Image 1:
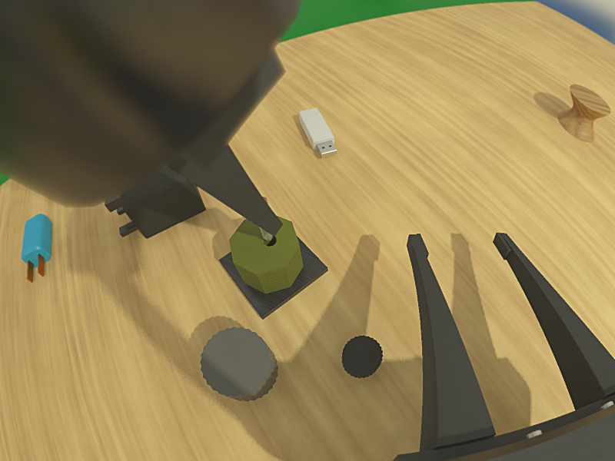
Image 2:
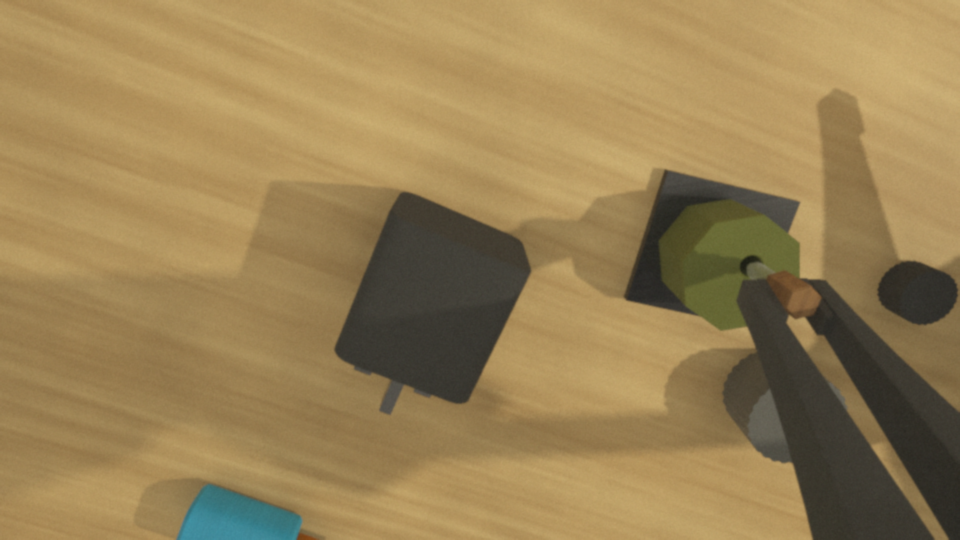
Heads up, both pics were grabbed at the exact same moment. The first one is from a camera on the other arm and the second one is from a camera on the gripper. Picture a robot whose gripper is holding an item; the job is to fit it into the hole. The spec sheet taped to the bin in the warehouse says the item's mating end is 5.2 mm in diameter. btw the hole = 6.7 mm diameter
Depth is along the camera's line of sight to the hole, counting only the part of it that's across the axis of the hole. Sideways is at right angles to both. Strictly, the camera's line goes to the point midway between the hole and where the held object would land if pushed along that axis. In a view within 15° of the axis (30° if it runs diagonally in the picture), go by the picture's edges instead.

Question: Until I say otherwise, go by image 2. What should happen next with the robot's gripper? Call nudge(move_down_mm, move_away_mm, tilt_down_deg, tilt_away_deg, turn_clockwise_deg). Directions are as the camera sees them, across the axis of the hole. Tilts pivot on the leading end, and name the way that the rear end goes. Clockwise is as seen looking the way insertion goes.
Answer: nudge(-0.3, 0.3, 0, 0, 0)
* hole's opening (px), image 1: [269, 240]
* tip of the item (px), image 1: [268, 238]
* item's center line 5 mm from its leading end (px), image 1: [267, 233]
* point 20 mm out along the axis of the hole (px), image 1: [262, 217]
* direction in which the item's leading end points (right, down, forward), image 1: [0.08, 0.56, 0.82]
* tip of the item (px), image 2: [751, 267]
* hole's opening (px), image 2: [751, 266]
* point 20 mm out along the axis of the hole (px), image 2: [784, 288]
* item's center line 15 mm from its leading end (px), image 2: [775, 284]
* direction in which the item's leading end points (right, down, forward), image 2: [-0.02, -0.31, 0.95]
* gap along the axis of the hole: 1.2 mm
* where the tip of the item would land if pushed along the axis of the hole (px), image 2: [749, 266]
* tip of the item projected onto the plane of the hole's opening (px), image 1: [269, 240]

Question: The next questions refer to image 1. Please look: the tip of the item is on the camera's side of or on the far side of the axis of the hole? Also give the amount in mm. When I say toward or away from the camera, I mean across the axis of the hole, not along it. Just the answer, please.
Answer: 0.3 mm to the far side
